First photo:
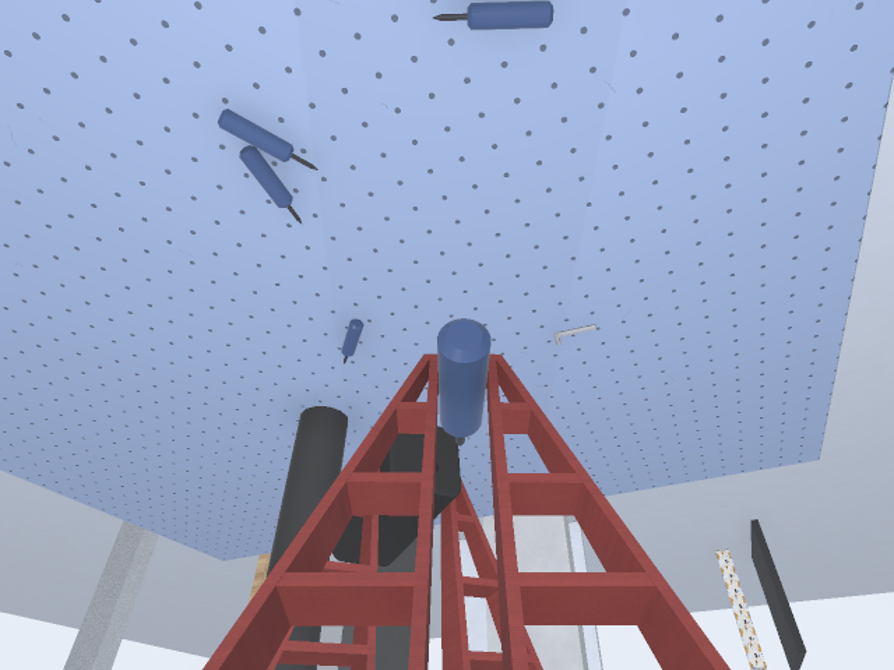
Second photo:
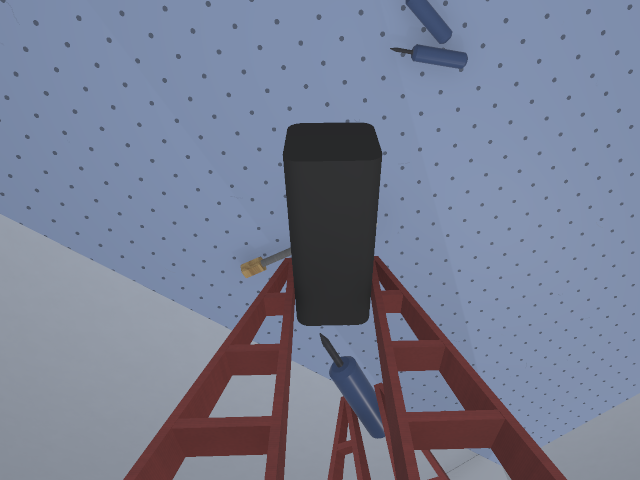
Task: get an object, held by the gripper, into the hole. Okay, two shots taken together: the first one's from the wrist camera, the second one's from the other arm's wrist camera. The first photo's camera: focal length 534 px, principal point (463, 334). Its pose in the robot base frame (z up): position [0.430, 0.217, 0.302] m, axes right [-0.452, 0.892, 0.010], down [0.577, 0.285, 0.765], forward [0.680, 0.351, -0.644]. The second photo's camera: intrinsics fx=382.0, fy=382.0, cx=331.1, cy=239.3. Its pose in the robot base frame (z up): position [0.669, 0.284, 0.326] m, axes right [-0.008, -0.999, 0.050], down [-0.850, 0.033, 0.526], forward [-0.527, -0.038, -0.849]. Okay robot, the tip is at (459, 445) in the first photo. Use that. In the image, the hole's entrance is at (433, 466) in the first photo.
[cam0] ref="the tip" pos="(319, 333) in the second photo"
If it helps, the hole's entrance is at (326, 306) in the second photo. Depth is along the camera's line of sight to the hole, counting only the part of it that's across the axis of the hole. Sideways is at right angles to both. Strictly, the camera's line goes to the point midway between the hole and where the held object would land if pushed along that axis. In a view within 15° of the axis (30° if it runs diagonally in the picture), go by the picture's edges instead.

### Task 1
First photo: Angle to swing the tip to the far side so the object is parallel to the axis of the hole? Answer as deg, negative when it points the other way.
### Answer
-23.8

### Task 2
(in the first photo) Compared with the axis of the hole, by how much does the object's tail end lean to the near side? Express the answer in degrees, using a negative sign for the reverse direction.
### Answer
+23.8

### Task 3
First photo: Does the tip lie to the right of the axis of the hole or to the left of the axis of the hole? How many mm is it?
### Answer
2.2 mm right

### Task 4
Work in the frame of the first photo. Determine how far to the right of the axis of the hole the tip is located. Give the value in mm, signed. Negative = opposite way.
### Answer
+2.2

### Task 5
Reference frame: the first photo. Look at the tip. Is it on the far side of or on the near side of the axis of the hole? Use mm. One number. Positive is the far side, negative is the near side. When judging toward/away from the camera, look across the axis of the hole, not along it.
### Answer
+1.6

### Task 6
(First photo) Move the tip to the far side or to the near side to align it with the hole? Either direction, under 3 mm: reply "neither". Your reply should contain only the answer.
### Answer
neither
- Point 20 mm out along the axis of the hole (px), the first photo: (460, 434)
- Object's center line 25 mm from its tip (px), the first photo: (461, 409)
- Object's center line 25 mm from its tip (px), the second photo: (347, 376)
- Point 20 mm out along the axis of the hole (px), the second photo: (327, 342)
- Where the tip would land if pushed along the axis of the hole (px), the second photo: (318, 307)
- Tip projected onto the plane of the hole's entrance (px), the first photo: (440, 468)

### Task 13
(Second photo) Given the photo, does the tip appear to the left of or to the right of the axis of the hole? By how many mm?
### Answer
2.7 mm left

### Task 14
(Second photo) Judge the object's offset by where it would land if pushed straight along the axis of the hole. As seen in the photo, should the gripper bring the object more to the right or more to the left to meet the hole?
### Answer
It should bring it more to the right.
